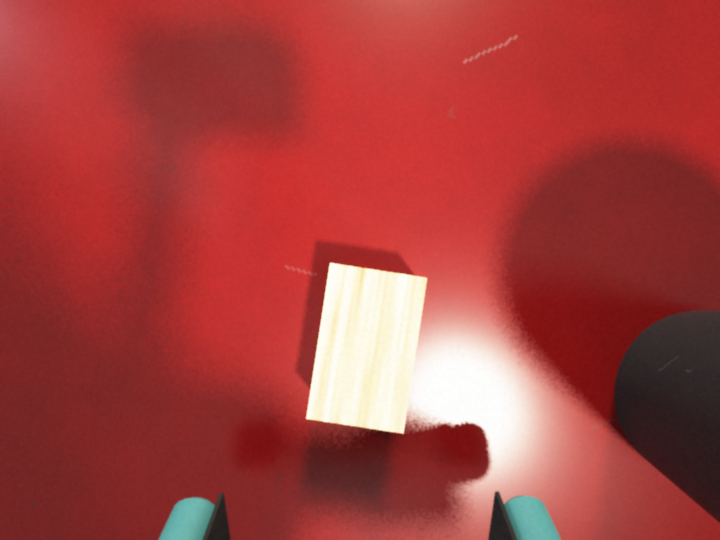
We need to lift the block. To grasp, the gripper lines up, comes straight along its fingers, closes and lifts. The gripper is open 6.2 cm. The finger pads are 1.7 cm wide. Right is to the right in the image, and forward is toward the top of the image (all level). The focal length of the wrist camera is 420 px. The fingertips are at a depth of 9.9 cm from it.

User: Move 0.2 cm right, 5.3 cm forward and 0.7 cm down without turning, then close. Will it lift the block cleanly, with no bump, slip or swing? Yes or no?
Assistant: Yes

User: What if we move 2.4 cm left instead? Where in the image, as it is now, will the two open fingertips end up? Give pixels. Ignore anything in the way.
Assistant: [126, 519] and [390, 517]

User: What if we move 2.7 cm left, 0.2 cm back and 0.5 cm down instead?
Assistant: [125, 514] and [375, 512]

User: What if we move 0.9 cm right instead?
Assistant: [266, 518] and [529, 517]

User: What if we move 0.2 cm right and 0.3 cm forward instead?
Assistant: [237, 506] and [500, 505]
